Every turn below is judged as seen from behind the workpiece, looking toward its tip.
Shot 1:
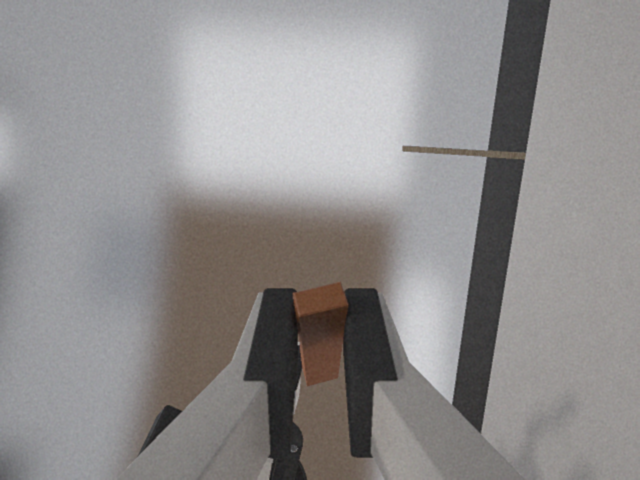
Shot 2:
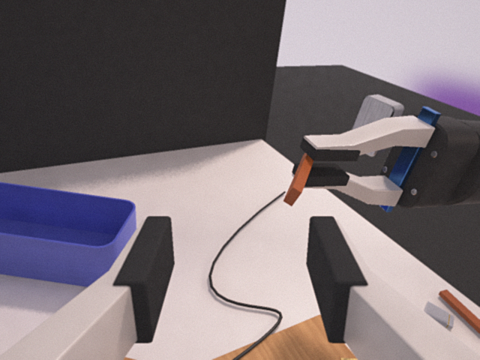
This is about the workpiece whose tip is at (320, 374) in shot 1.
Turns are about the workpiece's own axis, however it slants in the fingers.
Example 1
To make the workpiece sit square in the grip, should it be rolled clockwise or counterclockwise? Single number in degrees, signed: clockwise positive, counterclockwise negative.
15
